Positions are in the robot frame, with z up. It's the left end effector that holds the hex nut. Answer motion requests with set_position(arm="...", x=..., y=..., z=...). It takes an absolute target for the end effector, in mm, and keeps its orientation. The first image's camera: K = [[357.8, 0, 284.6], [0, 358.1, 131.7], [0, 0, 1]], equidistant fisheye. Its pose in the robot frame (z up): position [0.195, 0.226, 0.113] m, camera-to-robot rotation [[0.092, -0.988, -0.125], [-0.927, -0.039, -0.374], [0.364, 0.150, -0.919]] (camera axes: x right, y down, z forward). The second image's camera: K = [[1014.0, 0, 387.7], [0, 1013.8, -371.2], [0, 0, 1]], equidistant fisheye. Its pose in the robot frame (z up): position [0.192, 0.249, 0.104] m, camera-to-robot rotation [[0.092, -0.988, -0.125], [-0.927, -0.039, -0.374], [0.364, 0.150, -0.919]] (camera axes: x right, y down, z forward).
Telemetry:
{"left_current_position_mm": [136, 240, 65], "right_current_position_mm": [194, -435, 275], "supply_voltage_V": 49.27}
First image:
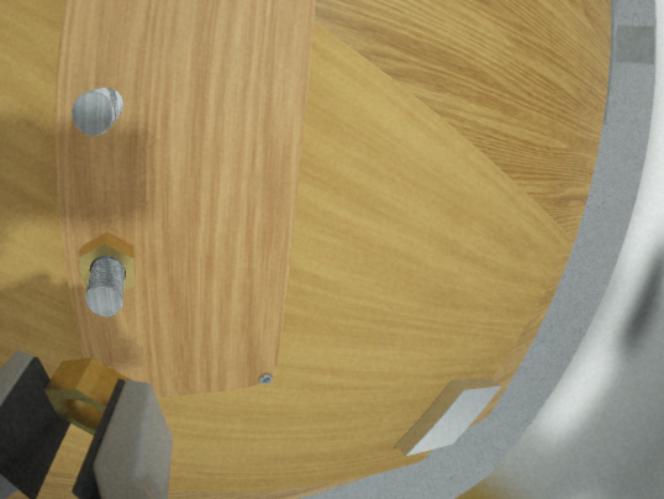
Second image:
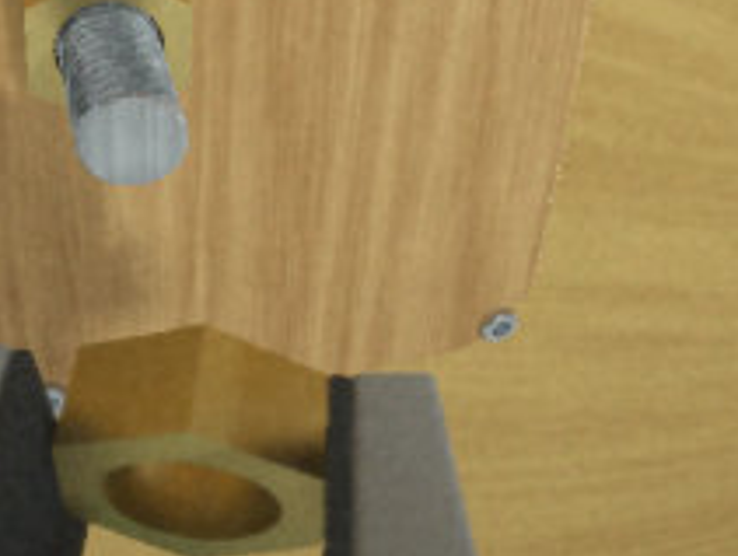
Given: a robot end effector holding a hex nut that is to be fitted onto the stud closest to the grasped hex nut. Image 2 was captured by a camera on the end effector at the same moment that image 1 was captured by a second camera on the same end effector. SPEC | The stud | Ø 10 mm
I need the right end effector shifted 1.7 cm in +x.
set_position(arm="right", x=211, y=-435, z=275)

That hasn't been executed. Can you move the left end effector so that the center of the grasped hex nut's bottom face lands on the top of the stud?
set_position(arm="left", x=140, y=240, z=40)

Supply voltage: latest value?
49.27 V
